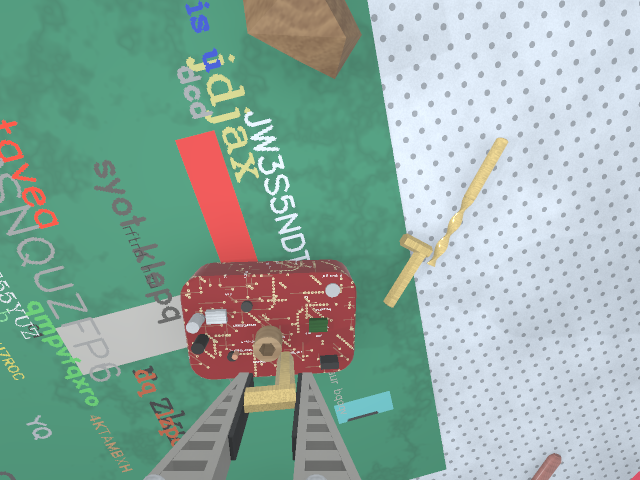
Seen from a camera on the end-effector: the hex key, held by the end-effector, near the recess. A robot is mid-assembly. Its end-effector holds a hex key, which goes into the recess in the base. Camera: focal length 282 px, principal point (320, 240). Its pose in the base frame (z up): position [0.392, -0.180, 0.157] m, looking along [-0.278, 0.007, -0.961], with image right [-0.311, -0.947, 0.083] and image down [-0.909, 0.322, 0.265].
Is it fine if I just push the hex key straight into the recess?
No. Tilt the hex key's rear end 19° away from the viewer, pivoting on its tip. Shift the hex key 0.0095 m to the left and 0.0021 m toward the viewer. Then push it straight in.
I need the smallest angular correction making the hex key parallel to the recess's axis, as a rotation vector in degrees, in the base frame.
[-8, -18, 0]
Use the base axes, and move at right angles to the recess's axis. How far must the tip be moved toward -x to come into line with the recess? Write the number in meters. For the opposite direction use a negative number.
-0.0060
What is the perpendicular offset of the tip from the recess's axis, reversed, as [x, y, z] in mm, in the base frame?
[6.0, 7.7, 0.0]
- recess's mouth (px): (267, 349)
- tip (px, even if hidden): (285, 358)
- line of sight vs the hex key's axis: 19°
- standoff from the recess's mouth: 0.0031 m
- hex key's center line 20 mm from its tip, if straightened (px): (284, 389)
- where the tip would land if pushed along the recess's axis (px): (285, 354)
